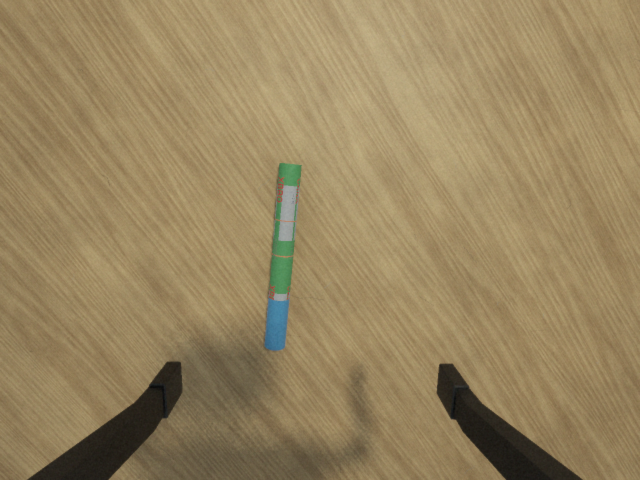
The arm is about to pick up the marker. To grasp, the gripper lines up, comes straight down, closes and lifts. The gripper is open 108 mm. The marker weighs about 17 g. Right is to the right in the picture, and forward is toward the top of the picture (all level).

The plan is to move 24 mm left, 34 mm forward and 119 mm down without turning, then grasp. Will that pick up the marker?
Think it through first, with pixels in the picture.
Open fingertips: (204, 243) and (352, 245)
Their height above the table: 13 mm
Way in: clear.
The fingers overlap it by 3 mm from their tips.
They meet a corner or a slope.
That's too steep for friction to hold.
Answer: No
